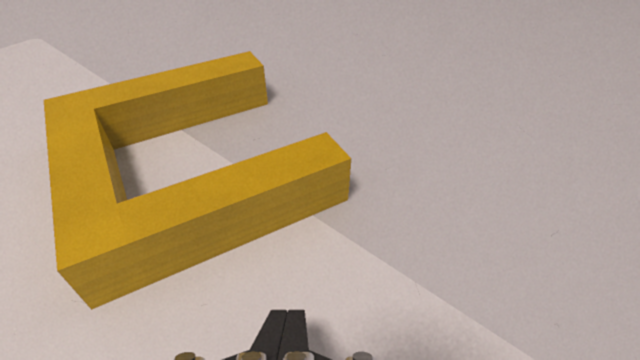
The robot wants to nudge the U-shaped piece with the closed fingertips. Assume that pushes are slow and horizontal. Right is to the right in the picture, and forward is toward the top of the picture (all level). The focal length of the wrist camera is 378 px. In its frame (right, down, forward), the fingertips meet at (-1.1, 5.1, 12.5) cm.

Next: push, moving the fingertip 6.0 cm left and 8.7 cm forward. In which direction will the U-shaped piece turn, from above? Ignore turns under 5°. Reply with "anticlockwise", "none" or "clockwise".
none

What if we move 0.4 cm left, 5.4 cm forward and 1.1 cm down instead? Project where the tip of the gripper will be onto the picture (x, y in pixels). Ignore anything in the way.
(288, 226)

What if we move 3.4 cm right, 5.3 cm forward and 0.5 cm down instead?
(373, 219)

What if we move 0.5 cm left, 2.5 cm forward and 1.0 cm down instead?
(279, 282)

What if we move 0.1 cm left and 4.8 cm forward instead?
(293, 220)

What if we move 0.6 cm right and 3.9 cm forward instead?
(307, 238)
